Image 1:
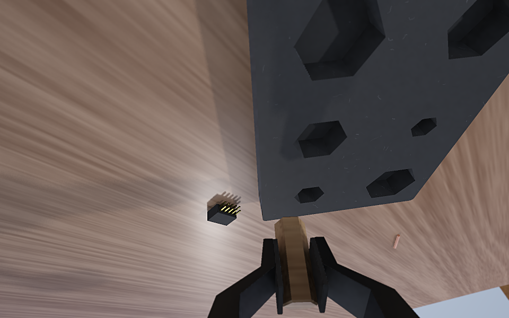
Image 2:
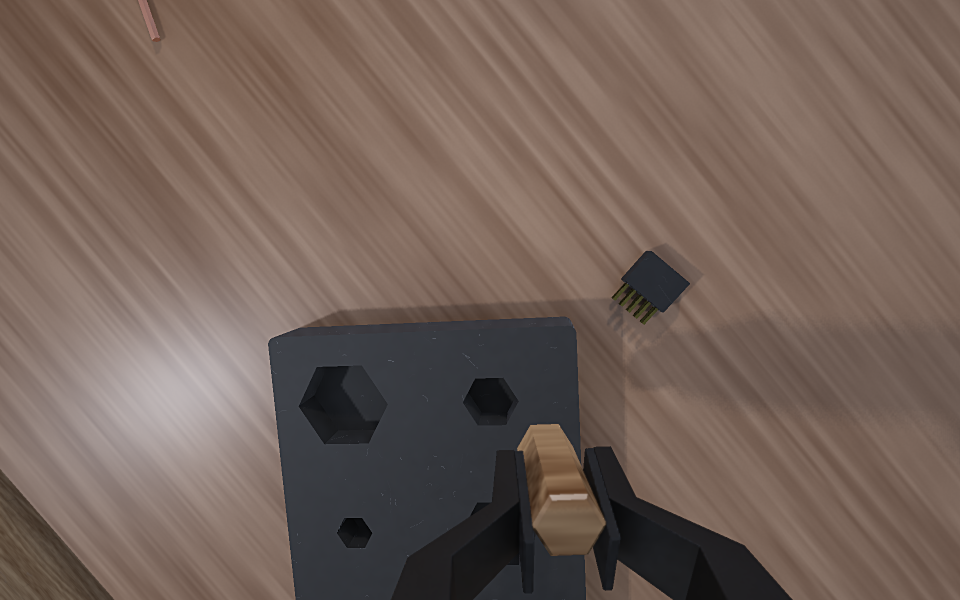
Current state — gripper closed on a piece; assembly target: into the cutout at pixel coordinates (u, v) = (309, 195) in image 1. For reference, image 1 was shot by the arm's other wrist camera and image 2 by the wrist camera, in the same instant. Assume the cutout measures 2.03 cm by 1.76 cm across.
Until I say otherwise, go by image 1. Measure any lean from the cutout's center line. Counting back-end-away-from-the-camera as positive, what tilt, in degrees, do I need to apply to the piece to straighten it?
3 degrees

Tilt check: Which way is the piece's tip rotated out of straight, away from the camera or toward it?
The tip is rotated 3° away from the camera.

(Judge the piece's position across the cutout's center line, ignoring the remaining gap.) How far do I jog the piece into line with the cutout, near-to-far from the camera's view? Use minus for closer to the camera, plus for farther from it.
+11.8 mm

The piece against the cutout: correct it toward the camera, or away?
away
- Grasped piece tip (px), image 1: [289, 222]
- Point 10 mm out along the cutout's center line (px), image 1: [313, 208]
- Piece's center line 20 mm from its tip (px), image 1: [293, 256]
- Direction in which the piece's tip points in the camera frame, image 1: [-0.03, -0.74, 0.68]
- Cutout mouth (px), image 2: [490, 401]
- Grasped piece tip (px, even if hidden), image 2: [544, 446]
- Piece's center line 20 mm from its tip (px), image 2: [554, 477]
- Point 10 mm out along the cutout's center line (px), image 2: [488, 411]
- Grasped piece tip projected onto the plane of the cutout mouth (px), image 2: [542, 422]
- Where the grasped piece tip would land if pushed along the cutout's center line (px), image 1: [281, 192]
